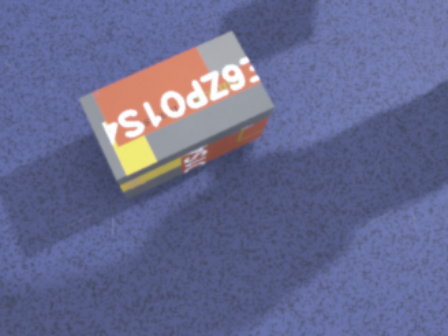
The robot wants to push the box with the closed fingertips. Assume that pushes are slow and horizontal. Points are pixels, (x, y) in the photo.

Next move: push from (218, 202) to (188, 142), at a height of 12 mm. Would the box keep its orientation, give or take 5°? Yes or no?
Yes
